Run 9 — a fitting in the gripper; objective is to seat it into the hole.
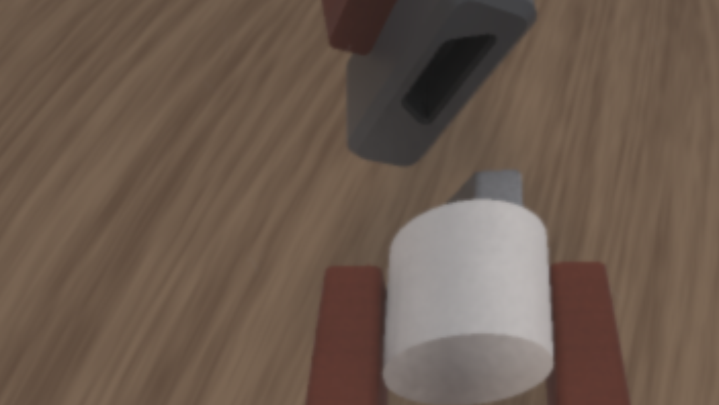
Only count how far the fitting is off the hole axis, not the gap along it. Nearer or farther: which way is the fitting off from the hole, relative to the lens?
Farther

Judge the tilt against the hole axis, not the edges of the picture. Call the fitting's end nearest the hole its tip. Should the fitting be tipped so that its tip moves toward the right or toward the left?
Its tip should move toward the left.

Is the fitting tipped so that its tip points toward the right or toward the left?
Its tip points toward the right.

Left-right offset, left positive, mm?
-2.1 mm

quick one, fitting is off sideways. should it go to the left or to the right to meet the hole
to the left

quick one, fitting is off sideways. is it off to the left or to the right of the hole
to the right

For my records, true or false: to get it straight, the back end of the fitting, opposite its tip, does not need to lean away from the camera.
False

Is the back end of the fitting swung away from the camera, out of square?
No
